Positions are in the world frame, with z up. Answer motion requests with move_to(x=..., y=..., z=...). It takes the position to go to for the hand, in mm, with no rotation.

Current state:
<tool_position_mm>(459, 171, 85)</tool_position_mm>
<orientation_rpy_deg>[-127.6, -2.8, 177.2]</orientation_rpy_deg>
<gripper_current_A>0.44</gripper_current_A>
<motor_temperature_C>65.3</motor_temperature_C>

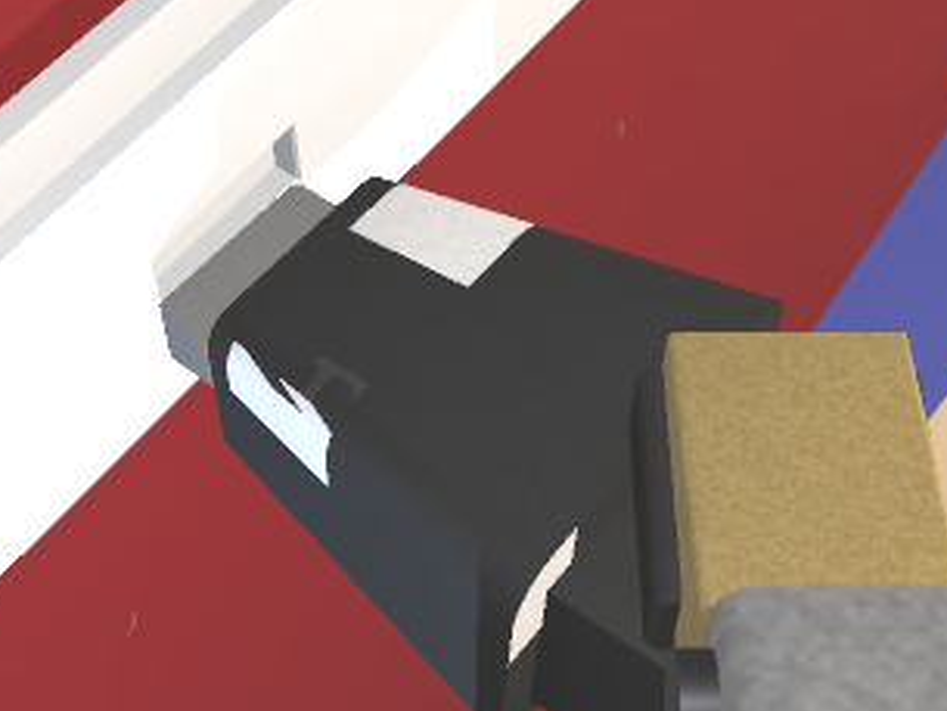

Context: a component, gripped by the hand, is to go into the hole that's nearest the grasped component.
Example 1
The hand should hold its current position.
move_to(x=459, y=171, z=85)
